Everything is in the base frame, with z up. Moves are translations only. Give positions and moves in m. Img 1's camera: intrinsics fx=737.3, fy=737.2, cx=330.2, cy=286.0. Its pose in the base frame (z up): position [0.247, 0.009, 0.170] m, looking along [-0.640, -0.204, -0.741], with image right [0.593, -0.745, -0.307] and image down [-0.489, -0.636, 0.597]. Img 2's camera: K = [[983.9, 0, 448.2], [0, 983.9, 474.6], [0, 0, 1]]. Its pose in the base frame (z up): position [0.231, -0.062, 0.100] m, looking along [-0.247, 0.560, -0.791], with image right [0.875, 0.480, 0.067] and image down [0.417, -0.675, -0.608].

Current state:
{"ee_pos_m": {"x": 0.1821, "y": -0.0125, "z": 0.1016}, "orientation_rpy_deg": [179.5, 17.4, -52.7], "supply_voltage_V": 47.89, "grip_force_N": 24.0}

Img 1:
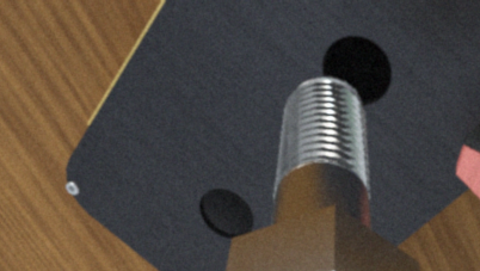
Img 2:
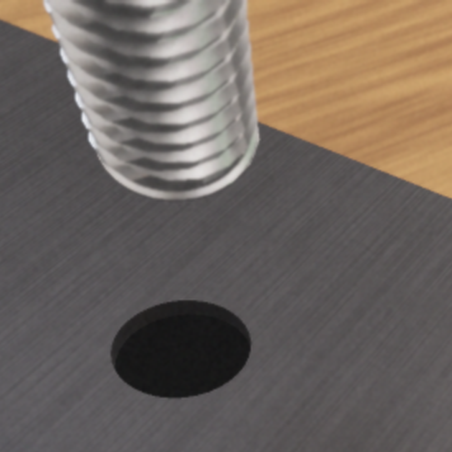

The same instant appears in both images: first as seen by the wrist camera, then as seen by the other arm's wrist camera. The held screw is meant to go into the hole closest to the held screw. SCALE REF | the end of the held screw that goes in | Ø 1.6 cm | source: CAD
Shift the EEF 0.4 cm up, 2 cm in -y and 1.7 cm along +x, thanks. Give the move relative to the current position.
{"x": 0.0170, "y": -0.0200, "z": 0.0040}
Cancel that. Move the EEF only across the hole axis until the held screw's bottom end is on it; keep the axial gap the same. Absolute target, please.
{"x": 0.1776, "y": -0.0132, "z": 0.1016}
